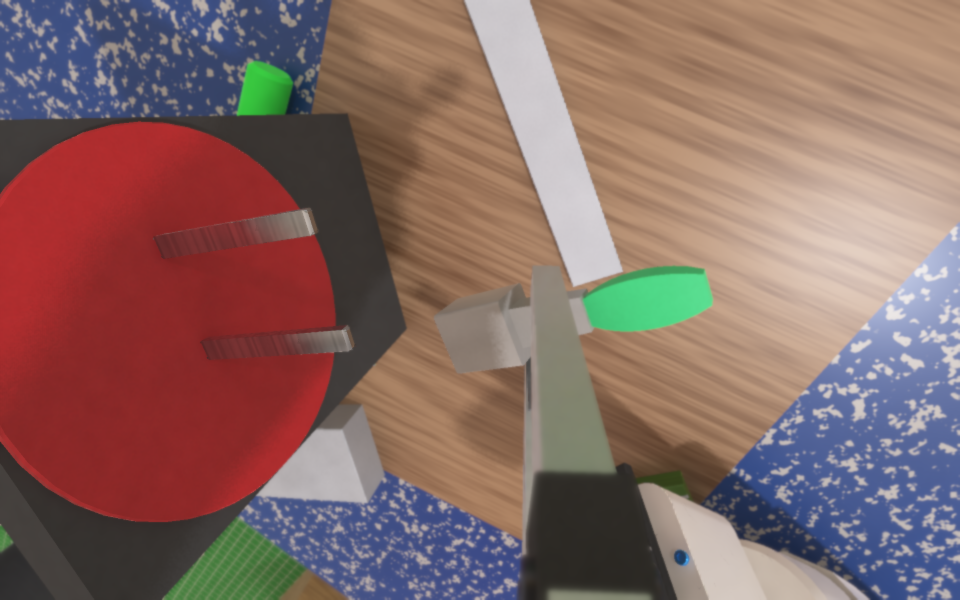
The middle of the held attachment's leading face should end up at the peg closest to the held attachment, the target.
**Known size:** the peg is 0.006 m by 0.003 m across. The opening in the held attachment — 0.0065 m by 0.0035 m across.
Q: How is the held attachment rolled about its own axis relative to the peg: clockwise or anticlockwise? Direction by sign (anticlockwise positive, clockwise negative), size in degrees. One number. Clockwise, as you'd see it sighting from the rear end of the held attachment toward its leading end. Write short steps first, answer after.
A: Across its leading end, its midline runs from [445, 306] to [469, 362]
Matched to the peg, that would run from [444, 307] to [469, 362]
So it's rolled about 2° clockwise
Final answer: -2
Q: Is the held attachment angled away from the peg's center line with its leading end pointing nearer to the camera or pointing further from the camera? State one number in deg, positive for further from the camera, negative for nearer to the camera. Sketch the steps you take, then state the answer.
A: If it were straight, the held attachment would be seen about 69° from end-on
It's seen about 53° from end-on
Its rear end leans 69 - 53 = 16° nearer to the camera, so its leading end points further from the camera
Final answer: 16
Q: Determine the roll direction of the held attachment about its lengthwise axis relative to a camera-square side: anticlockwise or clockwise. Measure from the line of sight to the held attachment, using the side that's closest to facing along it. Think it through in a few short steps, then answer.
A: Across its leading end, its midline runs from [445, 306] to [469, 362]
Square to the camera, that would run from [451, 304] to [463, 366]
So it's rolled about 19° anticlockwise
Final answer: anticlockwise
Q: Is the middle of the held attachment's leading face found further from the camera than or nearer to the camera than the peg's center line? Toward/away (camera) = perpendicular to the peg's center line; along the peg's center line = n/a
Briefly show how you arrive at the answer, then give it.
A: Leading end at [457, 335], peg at [350, 337]
Gap along the axis ≈ 29.4 mm
Pushed straight on, it lands at [347, 342]
Its miss has a component of 3.7 px nearer to the camera
Scale that way ≈ 2.34 px/mm
Offset = 3.7 / 2.34 = 1.6 mm
Final answer: nearer
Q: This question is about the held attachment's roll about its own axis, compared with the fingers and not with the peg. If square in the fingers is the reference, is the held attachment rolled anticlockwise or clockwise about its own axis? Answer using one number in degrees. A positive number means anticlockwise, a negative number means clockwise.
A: -21
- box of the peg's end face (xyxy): [344, 325, 356, 350]
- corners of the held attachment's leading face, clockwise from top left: [431, 316], [458, 297], [480, 351], [456, 375]
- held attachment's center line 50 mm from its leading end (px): [690, 290]
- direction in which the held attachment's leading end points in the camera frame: [-0.81, 0.19, 0.56]
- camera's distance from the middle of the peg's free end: 11.9 cm
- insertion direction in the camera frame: [-0.95, 0.09, 0.30]
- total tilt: 18°
